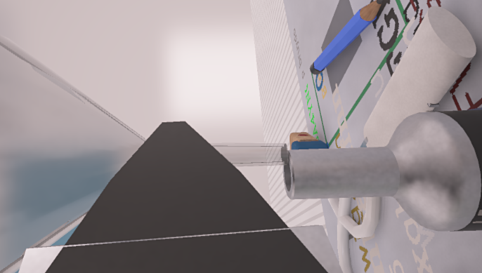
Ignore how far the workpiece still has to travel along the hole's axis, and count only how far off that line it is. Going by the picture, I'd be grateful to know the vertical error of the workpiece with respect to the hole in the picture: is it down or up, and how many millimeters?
Up, 5.3 mm
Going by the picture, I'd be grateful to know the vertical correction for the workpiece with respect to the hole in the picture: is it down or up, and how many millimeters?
Down, 5.3 mm
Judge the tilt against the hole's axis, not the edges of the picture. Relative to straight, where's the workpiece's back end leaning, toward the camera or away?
It's leaning toward the camera.
